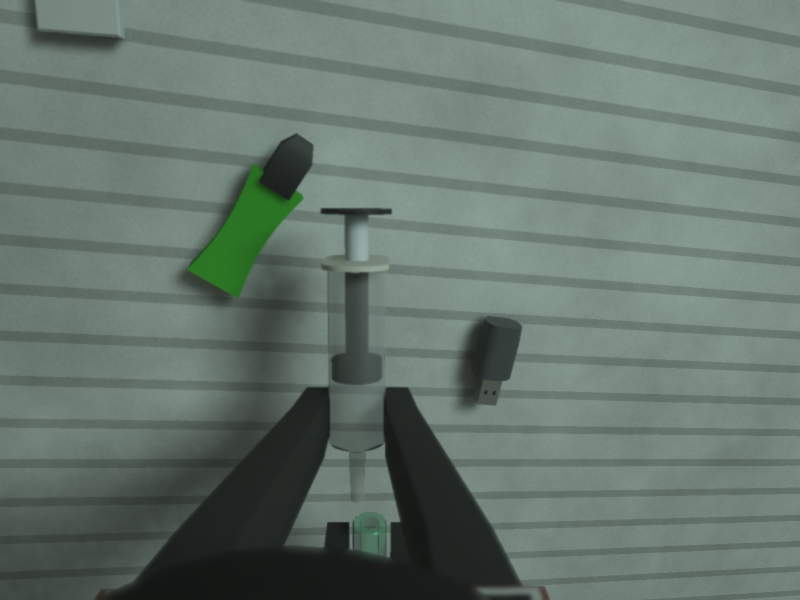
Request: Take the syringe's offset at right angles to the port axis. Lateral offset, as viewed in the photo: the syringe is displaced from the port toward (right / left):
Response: Left
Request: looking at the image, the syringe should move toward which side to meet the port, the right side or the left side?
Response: the right side
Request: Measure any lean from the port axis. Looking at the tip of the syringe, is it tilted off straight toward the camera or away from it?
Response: Toward
